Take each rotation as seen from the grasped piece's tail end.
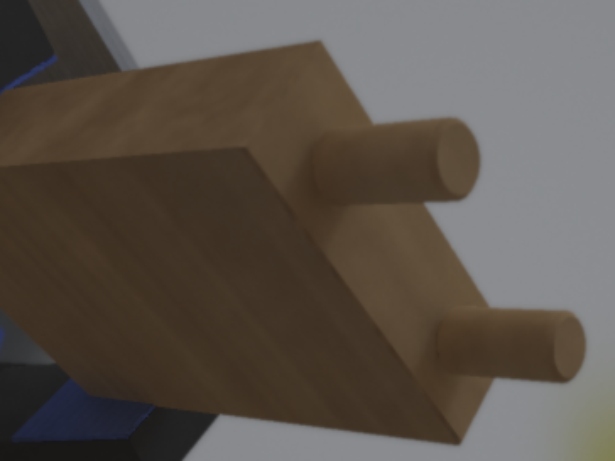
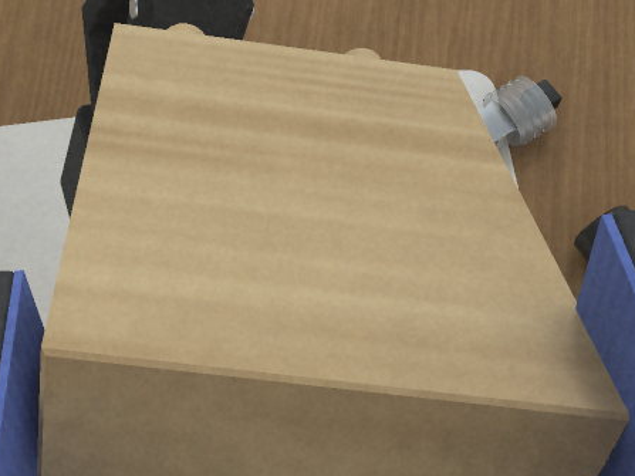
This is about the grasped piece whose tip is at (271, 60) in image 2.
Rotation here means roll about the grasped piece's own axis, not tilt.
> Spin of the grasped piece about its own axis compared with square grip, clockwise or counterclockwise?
clockwise
